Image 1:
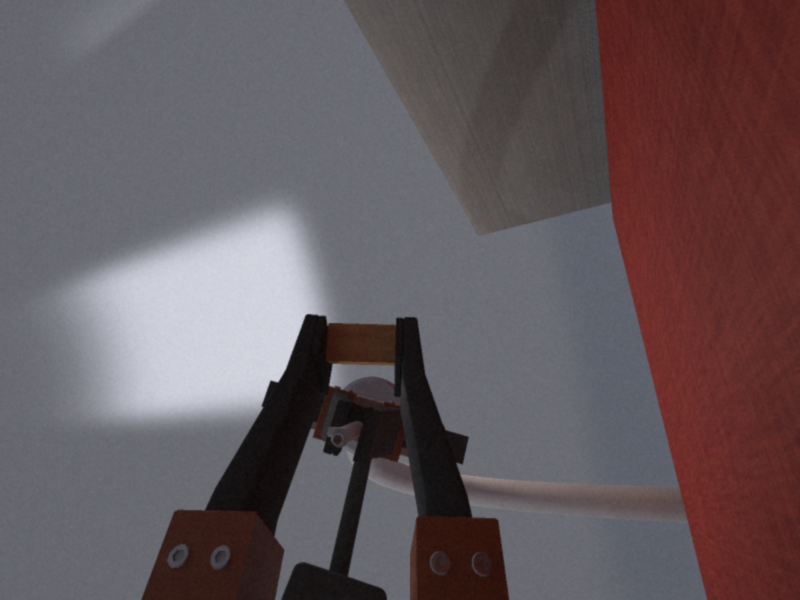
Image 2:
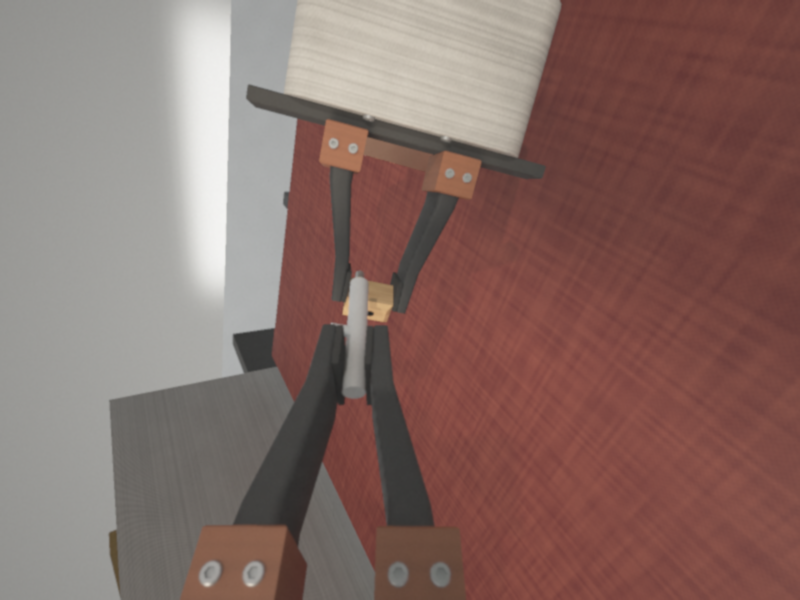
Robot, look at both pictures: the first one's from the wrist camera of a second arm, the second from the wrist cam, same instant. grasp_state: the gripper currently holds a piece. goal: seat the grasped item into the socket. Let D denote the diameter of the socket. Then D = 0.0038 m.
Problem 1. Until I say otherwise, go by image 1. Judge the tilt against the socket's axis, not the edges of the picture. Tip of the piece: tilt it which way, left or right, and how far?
2° to the right
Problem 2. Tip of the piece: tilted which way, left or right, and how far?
2° to the left
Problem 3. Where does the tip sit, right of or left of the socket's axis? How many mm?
Left, 11 mm
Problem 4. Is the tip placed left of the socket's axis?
Yes
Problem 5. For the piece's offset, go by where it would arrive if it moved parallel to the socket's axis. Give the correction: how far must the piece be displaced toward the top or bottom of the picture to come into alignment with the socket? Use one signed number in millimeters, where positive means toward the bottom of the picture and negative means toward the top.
-32 mm
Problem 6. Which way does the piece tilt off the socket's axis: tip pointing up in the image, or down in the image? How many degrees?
Up, 1°
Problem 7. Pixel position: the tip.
(337, 439)
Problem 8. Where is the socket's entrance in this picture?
(368, 349)
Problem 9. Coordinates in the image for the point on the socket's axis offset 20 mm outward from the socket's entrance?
(372, 354)
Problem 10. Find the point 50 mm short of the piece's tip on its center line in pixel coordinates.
(355, 428)
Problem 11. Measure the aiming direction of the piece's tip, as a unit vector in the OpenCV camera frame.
[-0.03, -0.24, -0.97]
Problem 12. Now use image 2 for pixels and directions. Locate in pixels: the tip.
(359, 273)
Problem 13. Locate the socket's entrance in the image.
(370, 313)
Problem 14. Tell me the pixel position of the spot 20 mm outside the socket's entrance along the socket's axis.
(367, 347)
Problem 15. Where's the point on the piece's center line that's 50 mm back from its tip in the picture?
(354, 381)
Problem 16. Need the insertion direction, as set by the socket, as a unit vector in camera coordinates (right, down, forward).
[0.00, -0.71, 0.70]
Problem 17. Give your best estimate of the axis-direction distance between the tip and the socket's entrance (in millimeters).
9 mm
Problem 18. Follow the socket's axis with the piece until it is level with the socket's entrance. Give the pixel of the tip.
(361, 258)
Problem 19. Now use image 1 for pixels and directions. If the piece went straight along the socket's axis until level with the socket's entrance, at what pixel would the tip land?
(333, 442)
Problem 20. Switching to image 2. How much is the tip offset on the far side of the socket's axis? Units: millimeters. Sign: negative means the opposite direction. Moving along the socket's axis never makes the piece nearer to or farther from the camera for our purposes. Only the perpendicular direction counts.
-33
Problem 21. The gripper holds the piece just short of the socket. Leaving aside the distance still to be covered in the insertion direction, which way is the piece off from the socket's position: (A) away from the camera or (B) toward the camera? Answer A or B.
B
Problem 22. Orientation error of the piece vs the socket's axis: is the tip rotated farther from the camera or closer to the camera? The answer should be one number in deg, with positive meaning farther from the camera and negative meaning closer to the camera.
0
